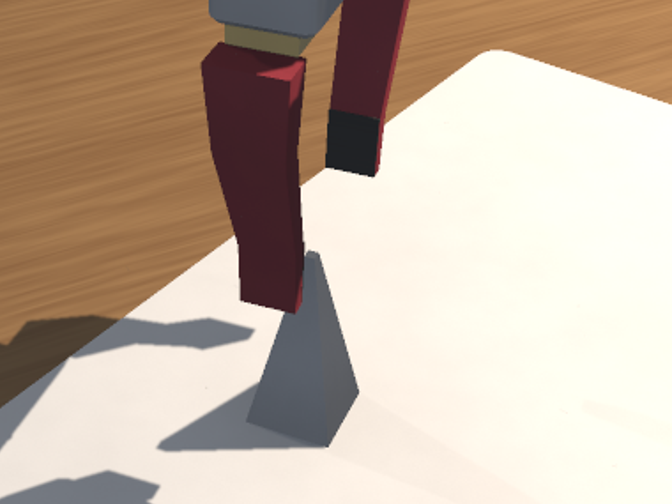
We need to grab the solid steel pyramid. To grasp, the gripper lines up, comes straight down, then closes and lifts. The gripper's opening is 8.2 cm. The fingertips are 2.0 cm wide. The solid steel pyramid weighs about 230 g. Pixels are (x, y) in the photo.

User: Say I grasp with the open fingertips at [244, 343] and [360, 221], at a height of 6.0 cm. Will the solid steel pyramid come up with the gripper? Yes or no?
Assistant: Yes
